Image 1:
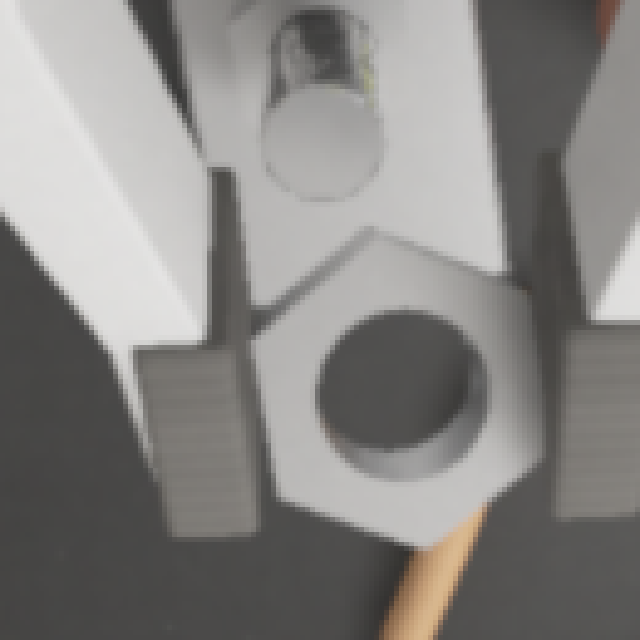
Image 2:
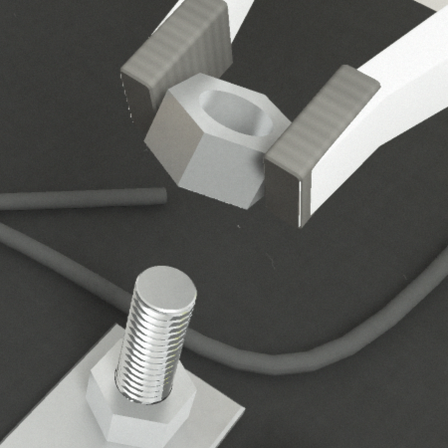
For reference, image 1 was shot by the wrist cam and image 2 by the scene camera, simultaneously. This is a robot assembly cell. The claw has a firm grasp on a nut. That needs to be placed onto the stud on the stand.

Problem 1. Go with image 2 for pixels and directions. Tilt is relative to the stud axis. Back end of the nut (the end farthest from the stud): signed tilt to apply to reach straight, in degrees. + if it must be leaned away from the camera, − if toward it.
-12°

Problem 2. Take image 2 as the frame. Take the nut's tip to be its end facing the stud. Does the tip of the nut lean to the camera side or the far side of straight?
It leans to the camera side, by 12°.

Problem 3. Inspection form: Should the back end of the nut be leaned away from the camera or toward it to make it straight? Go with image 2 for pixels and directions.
The back end should be leaned 12° toward the camera.

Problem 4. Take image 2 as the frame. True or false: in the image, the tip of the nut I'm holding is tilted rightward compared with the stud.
False

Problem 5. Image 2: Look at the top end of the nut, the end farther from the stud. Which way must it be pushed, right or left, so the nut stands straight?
Left

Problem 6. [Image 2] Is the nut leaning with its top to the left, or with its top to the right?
Top to the right

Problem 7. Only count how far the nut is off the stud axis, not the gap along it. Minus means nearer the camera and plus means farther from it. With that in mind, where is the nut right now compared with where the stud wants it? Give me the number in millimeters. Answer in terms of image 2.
-9.3 mm

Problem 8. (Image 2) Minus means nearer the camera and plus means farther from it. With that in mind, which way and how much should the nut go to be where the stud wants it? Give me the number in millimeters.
+9.3 mm

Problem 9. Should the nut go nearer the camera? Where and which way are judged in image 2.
No

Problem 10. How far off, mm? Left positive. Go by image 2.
-2.5 mm

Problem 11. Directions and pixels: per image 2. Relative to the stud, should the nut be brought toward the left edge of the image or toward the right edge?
It should be brought toward the left edge.

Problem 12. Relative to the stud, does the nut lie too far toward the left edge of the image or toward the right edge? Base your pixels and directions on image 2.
It lies too far toward the right edge.
